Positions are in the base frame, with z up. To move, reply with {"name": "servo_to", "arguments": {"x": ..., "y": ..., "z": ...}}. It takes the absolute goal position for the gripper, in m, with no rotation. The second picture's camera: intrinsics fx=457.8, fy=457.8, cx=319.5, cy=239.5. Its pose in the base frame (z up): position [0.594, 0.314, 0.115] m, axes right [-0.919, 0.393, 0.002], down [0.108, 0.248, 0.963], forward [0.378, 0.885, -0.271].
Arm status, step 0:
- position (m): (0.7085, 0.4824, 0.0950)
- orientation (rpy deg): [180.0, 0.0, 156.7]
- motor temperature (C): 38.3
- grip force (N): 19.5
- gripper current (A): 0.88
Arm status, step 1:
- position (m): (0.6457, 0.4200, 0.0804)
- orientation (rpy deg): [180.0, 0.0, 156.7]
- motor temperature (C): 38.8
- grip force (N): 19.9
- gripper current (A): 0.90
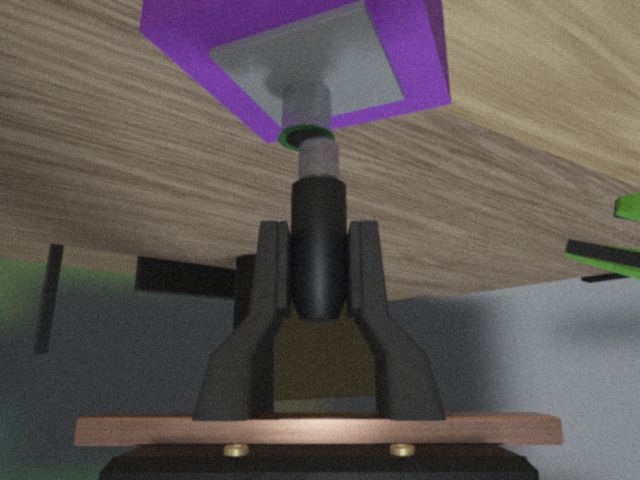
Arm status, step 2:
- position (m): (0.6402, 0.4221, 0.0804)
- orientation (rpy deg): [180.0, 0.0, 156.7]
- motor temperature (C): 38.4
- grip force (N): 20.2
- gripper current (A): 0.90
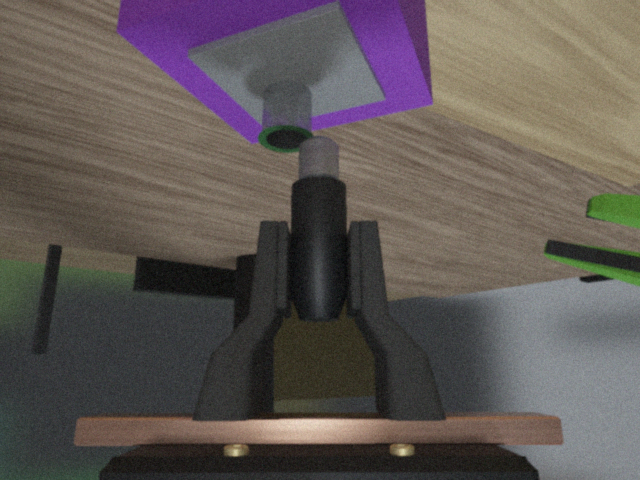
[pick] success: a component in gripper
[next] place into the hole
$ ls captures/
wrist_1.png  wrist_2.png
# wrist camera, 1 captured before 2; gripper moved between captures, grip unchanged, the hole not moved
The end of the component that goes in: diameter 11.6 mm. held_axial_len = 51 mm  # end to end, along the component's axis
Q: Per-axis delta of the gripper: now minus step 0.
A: (-0.0683, -0.0603, -0.0146)
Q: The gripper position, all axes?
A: (0.6402, 0.4221, 0.0804)
